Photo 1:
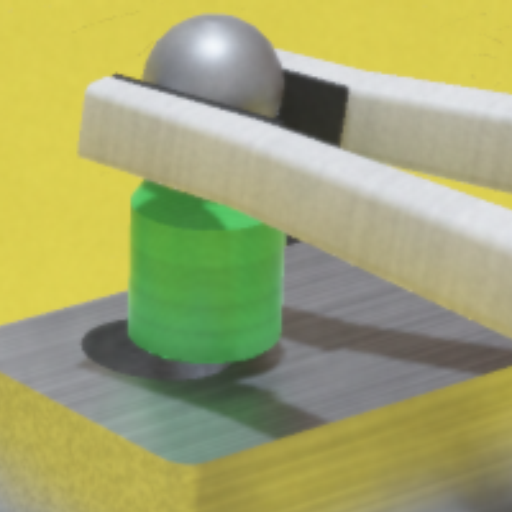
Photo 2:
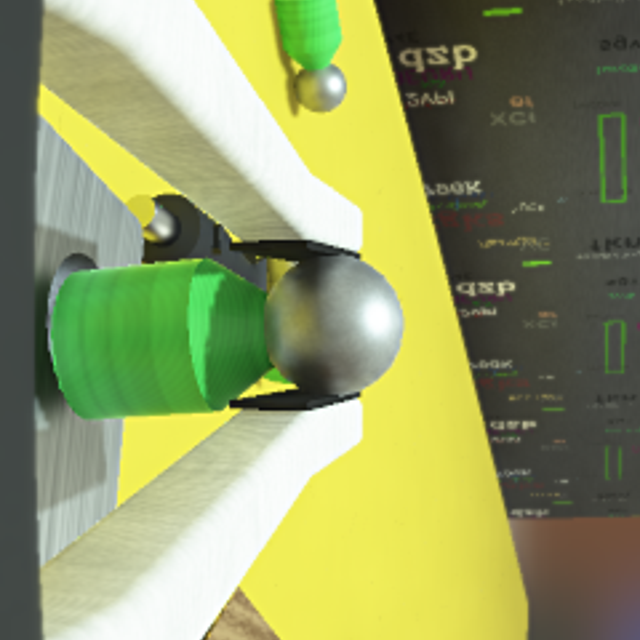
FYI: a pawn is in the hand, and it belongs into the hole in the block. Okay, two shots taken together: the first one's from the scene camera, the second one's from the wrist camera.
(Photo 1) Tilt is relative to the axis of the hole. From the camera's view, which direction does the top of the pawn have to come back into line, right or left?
Right

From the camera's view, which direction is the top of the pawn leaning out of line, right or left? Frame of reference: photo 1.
Left

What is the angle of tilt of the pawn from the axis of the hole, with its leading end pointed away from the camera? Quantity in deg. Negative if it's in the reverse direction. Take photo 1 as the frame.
1

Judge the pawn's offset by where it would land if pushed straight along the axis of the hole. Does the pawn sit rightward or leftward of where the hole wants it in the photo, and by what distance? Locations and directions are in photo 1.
Rightward, 6.6 mm

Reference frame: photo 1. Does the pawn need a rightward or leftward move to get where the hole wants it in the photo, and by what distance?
Leftward, 6.6 mm
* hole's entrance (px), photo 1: (157, 348)
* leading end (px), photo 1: (204, 333)
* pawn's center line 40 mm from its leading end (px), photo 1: (212, 80)
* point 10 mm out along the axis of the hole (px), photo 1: (163, 287)
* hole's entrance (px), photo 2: (81, 325)
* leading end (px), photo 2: (82, 345)
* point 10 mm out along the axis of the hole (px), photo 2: (138, 323)
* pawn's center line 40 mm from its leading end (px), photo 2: (337, 324)
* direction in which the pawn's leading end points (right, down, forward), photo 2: [-0.98, 0.08, 0.16]
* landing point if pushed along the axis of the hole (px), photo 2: (65, 346)
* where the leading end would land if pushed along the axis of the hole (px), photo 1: (202, 351)
